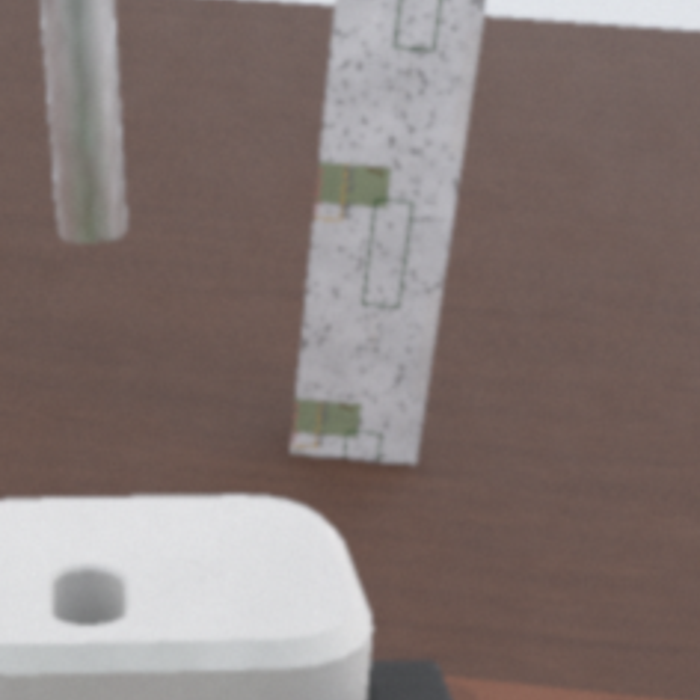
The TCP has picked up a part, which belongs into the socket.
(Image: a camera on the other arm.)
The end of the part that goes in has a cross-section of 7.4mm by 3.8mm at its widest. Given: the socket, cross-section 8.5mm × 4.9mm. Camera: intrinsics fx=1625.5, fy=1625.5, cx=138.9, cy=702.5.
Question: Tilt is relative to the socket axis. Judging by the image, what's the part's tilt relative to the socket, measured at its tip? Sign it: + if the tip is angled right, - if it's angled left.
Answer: 3°

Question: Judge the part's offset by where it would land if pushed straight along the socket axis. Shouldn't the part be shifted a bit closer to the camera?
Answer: No
